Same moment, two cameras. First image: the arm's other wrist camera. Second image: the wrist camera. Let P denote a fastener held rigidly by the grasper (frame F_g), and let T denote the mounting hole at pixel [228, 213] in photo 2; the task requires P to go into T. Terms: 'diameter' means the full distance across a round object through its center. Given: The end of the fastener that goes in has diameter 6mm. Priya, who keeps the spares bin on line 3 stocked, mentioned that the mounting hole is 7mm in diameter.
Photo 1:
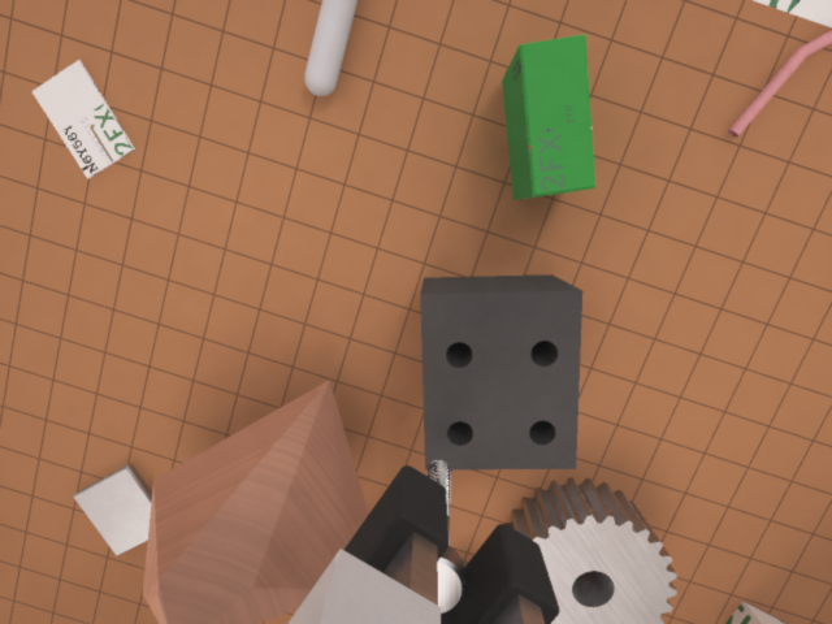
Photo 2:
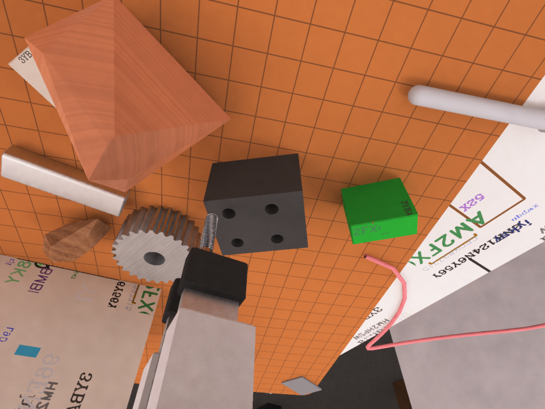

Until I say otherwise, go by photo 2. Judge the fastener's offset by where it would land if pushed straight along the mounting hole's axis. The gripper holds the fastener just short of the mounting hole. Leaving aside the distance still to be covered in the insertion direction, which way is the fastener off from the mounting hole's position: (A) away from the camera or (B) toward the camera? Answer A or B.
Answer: B

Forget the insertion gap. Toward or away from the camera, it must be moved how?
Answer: Away from the camera

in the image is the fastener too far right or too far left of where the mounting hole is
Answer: too far left

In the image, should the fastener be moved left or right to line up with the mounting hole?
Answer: Right

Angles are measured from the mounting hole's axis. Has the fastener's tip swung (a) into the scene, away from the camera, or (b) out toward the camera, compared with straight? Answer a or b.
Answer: a

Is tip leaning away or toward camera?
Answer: away

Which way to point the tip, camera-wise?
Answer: Toward the camera.
